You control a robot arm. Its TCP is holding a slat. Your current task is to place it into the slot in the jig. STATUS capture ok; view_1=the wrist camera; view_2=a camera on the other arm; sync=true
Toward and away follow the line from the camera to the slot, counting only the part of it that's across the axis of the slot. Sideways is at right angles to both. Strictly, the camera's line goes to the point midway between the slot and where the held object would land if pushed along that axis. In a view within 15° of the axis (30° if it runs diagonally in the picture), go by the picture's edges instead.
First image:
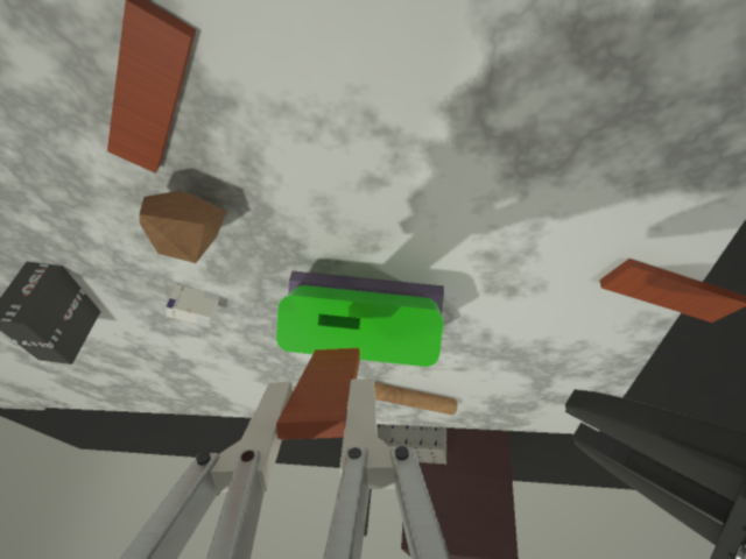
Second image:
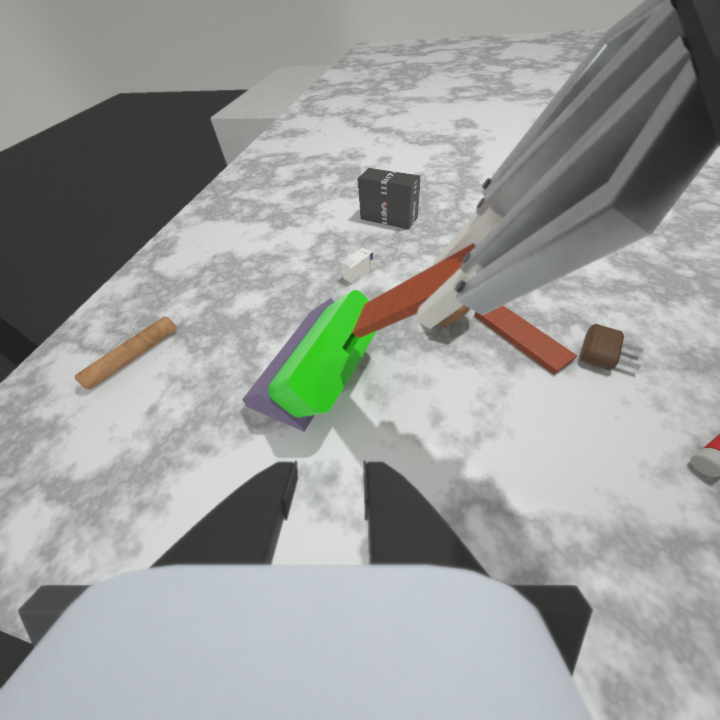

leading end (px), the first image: [337, 354]
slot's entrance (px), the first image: [338, 321]
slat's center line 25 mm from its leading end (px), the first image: [332, 370]
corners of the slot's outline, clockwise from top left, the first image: [318, 313], [360, 318], [359, 329], [317, 325]
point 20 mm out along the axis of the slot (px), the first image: [334, 330]
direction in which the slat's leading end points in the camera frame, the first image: [0.05, -0.14, 0.99]
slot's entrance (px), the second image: [353, 338]
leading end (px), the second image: [361, 320]
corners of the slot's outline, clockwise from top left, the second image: [357, 323], [364, 330], [349, 354], [342, 347]
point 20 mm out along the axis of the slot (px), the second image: [370, 331]
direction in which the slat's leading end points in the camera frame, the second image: [-0.58, 0.18, 0.79]
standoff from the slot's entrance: 26.1 mm
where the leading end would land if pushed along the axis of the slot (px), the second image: [340, 331]
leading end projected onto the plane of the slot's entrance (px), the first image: [343, 340]
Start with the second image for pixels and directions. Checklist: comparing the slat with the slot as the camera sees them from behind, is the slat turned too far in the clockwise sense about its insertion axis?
No
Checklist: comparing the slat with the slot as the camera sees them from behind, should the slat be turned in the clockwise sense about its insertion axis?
Yes
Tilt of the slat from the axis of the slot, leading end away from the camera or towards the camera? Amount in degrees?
1 degree away
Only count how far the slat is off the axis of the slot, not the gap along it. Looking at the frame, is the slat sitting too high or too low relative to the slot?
Too high
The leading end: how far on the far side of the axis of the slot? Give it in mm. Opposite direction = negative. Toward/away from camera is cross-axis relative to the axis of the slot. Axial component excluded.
-8.1
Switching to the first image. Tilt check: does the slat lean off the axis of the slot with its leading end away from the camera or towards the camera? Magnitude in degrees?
1 degree away
